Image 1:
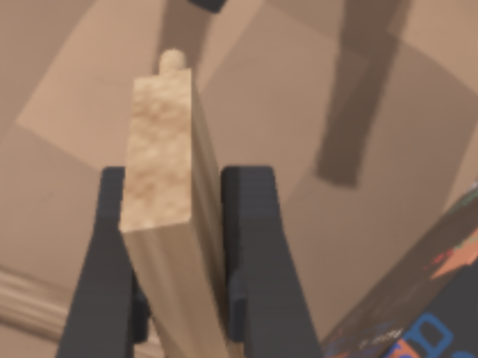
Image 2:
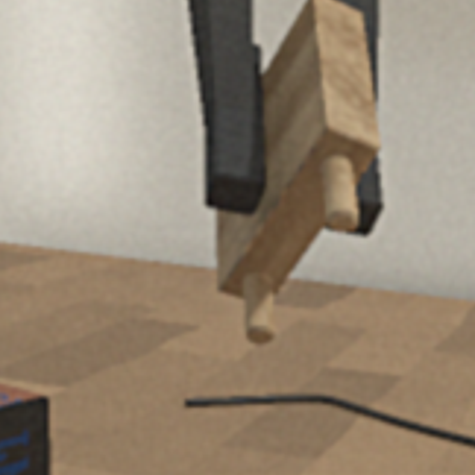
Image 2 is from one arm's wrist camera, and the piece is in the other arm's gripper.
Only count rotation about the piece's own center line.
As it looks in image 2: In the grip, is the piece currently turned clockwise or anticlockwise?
clockwise

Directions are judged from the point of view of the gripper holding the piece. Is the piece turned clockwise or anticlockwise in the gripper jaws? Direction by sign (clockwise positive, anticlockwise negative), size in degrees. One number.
-13

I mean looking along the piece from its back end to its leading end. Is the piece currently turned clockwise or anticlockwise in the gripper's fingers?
anticlockwise

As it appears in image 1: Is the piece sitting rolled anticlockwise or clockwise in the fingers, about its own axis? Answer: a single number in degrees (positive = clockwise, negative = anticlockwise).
-13
